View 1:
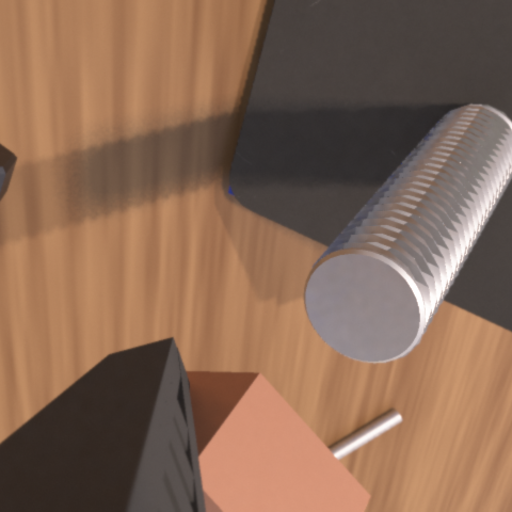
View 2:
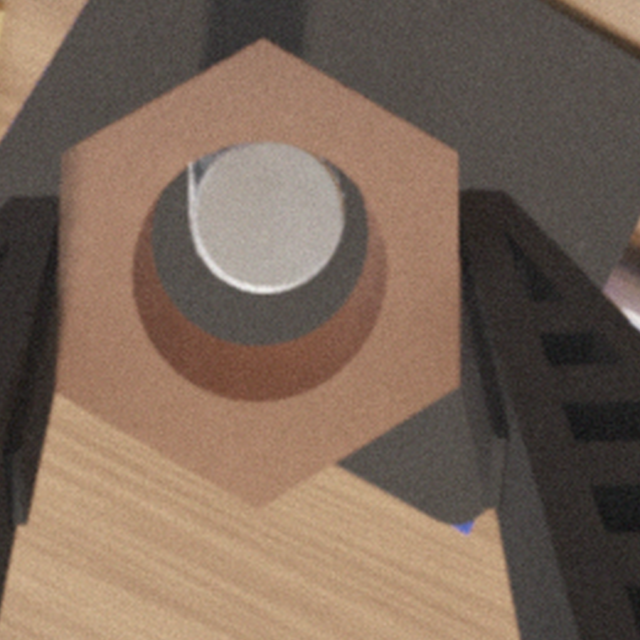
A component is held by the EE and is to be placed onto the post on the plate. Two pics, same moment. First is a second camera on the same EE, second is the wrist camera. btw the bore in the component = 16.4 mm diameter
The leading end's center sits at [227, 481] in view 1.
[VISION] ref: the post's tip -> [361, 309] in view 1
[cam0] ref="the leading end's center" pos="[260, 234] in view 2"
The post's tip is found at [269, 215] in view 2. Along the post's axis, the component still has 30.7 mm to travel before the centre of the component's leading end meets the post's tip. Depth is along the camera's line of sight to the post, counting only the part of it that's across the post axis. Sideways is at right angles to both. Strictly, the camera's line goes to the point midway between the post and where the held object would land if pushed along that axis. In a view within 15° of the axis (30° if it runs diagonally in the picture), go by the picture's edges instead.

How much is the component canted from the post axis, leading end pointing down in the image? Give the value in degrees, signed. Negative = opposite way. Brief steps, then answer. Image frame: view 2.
Leading end at [260, 234]
10 mm back along its center line: [260, 259]
If it were straight, that would be at [269, 261]
The difference has a component of 2.2 px up in the image
At about 15.15 px/mm, that's 2.2 / 15.15 = 0.1 mm
Its back end leans asin(0.1 / 10) = 1° that way, so its leading end points down in the image
=> 1

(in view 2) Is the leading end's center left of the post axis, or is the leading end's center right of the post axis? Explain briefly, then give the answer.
Leading end at [260, 234], post at [269, 215]
Gap along the axis ≈ 30.7 mm
Pushed straight on, it lands at [242, 179]
Its miss has a component of 26.7 px left
Scale that way ≈ 9.93 px/mm
Offset = 26.7 / 9.93 = 2.7 mm
=> left

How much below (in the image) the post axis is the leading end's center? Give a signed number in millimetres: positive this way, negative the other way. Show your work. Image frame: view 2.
Leading end at [260, 234], post at [269, 215]
Gap along the axis ≈ 30.7 mm
Pushed straight on, it lands at [242, 179]
Its miss has a component of 36.6 px up in the image
Scale that way ≈ 10.05 px/mm
Offset = 36.6 / 10.05 = 3.6 mm
=> -3.6

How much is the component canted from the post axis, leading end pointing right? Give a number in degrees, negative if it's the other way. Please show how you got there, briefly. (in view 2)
Leading end at [260, 234]
10 mm back along its center line: [260, 259]
If it were straight, that would be at [269, 261]
The difference has a component of 9.0 px left
At about 14.88 px/mm, that's 9.0 / 14.88 = 0.6 mm
Its back end leans asin(0.6 / 10) = 3° that way, so its leading end points right
=> 3
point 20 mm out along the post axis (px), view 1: [298, 398]
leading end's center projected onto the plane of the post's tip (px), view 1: [338, 329]
